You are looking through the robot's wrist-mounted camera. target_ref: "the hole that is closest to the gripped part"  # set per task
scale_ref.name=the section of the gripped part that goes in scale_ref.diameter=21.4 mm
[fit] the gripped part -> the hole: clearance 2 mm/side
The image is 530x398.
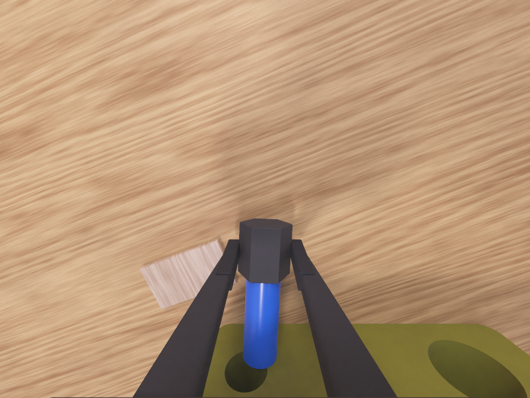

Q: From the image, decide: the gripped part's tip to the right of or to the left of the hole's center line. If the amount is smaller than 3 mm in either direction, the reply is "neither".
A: right
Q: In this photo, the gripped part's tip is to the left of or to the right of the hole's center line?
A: right
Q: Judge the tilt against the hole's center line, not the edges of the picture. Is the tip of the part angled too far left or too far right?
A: Too far left
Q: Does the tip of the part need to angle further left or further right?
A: Further right
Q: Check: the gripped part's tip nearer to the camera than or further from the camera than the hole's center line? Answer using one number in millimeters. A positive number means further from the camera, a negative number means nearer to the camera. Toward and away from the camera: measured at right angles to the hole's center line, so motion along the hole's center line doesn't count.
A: 8.4
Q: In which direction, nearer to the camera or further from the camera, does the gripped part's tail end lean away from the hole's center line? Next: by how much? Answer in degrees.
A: further, 6°
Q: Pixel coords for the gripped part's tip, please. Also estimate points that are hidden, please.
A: (259, 354)
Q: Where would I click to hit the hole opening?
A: (246, 369)
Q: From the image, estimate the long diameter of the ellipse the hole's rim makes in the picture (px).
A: 44 px
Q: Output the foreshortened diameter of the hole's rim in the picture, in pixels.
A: 40 px
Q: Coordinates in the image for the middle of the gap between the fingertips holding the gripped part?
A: (264, 246)
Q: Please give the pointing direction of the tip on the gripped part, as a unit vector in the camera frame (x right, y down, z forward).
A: [-0.05, 0.99, 0.10]
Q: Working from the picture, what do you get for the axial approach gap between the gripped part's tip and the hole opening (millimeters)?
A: 1.5 mm
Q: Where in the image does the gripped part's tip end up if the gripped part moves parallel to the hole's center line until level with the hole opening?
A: (259, 356)
